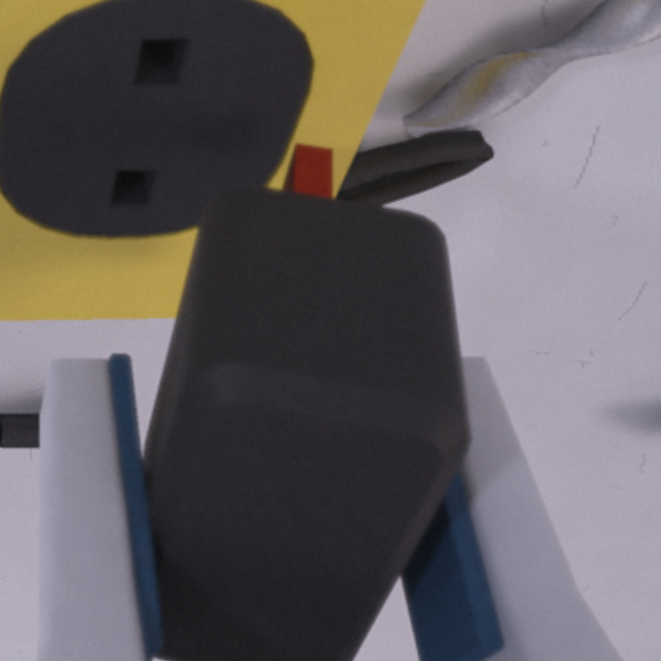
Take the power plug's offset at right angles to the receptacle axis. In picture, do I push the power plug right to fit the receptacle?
No
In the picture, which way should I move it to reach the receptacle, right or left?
left
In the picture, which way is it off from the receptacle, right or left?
right
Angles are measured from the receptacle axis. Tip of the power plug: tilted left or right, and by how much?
Right by 9°
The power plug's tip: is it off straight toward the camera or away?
Away, by 19°.
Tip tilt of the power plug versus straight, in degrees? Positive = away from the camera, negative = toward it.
+19°
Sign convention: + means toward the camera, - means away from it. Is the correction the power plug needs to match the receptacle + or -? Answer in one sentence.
The correction is +.
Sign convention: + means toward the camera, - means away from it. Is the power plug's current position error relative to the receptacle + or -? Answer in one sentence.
The error is -.
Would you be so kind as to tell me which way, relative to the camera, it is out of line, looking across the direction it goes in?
Away from the camera
